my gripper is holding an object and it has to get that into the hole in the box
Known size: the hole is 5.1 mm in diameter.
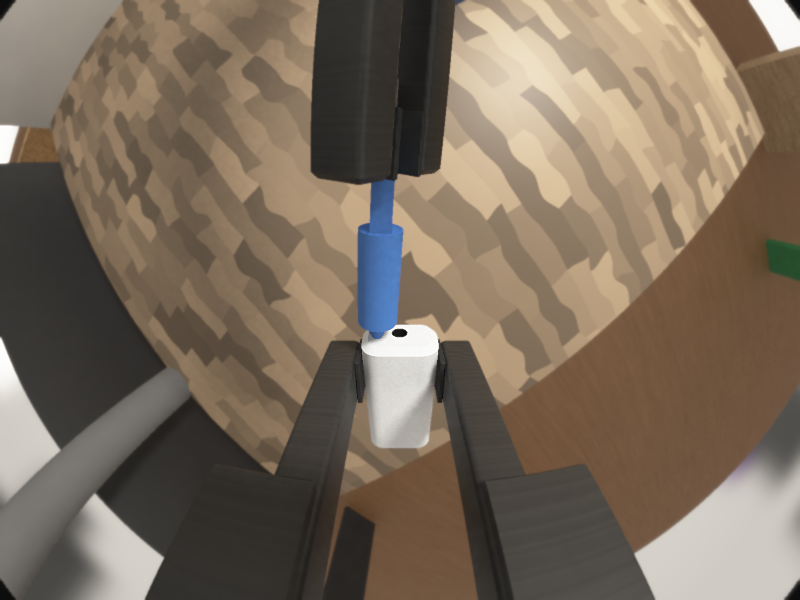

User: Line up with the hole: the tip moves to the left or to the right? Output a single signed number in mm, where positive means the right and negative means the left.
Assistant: 7
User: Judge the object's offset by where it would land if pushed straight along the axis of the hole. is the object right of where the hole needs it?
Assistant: no
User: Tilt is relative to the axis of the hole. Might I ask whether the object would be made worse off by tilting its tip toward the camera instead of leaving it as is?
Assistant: No
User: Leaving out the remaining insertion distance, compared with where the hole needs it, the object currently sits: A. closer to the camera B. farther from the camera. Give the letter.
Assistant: A
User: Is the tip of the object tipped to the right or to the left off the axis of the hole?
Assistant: left
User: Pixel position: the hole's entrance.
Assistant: (399, 332)
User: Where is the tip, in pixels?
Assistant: (376, 335)
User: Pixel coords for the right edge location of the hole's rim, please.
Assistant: (407, 332)
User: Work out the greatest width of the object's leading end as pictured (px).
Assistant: 11 px
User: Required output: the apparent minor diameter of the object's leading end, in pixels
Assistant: 7 px
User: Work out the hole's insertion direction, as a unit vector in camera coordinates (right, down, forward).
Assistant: [0.00, 0.87, 0.49]
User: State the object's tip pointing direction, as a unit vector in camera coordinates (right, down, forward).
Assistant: [-0.07, 0.85, 0.52]
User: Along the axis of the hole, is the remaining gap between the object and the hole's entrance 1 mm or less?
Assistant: yes
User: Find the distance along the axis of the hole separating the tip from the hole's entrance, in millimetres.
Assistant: 0 mm
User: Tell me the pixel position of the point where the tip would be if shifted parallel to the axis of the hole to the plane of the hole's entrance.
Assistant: (377, 336)
